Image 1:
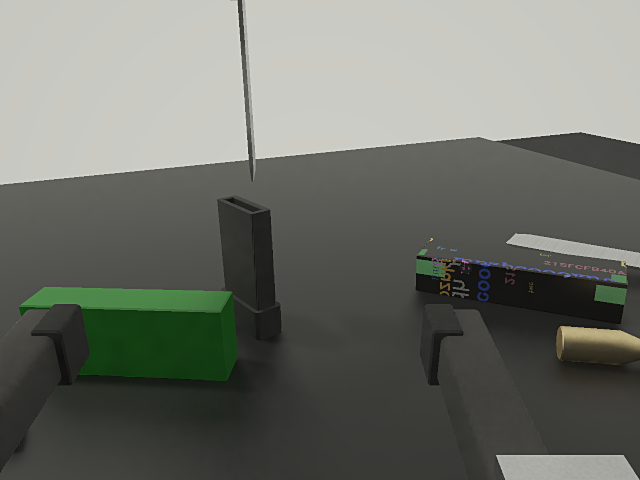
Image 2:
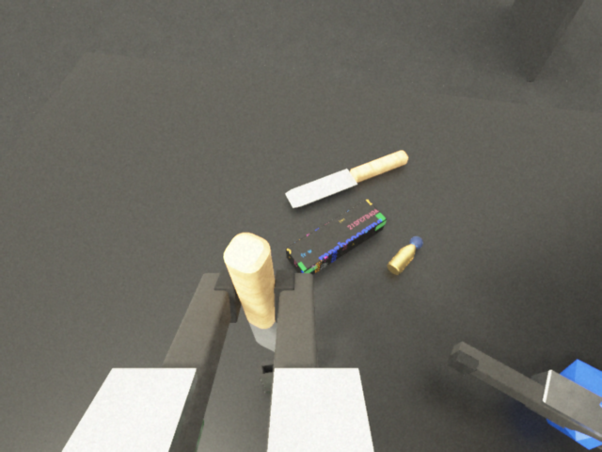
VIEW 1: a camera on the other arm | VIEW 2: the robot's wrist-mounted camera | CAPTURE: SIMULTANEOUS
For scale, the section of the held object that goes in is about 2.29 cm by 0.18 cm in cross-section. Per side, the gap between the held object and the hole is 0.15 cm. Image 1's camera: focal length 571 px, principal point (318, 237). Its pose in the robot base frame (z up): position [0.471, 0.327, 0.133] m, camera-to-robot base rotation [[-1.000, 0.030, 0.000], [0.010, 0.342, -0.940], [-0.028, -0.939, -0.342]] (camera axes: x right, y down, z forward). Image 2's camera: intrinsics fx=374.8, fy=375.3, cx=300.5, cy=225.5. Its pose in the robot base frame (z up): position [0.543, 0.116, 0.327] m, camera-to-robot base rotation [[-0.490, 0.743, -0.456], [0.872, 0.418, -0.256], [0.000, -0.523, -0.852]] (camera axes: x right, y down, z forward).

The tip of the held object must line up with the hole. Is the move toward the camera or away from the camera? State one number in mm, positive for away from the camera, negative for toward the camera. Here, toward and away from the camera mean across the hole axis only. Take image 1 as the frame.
-8.4
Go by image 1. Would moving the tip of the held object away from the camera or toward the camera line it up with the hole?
toward
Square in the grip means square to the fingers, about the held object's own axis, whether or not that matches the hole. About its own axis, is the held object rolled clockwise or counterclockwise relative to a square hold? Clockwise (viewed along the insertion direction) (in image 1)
clockwise
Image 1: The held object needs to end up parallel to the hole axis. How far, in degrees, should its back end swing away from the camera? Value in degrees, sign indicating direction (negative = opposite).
0.0
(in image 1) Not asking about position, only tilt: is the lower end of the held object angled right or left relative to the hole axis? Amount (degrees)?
0.0°
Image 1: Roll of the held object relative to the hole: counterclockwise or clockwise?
clockwise
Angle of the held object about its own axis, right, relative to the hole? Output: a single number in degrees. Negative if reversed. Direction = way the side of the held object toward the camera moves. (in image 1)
-33.4
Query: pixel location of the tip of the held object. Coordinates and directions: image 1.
(253, 176)
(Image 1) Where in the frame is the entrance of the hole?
(242, 204)
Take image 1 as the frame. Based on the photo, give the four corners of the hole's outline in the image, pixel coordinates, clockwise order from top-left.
(224, 199), (233, 197), (262, 209), (252, 211)
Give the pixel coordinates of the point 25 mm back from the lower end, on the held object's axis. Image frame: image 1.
(249, 121)
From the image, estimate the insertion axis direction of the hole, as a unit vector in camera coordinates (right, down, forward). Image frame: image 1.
[0.03, 0.94, 0.34]
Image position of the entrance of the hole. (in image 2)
(281, 367)
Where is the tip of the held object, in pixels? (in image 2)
(273, 350)
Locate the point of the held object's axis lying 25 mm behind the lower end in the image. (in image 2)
(270, 340)
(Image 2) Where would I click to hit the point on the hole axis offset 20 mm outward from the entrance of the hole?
(280, 360)
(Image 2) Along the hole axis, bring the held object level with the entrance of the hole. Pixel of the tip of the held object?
(274, 354)
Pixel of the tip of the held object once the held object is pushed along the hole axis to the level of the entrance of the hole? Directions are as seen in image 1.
(255, 198)
